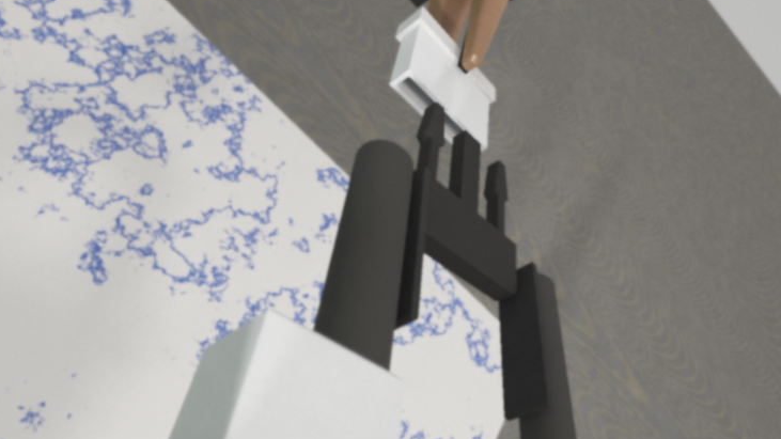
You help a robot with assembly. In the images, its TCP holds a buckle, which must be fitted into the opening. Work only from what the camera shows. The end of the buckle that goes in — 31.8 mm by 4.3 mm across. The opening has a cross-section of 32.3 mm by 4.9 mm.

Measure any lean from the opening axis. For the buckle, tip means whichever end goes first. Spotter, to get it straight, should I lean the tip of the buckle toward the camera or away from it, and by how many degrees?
Away from the camera, 4°

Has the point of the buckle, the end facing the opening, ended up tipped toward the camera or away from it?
Toward the camera

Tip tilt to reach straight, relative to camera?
4° away from the camera.

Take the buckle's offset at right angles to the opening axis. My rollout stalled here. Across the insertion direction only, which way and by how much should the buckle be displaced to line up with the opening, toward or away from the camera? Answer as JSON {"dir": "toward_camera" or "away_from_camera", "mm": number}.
{"dir": "away_from_camera", "mm": 9}

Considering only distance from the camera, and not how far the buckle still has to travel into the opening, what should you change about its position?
Move it farther from the camera

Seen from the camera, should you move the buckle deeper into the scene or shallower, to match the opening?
Deeper

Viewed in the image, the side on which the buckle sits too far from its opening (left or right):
Right

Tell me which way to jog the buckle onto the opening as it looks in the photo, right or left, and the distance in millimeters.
Left, 8 millimeters
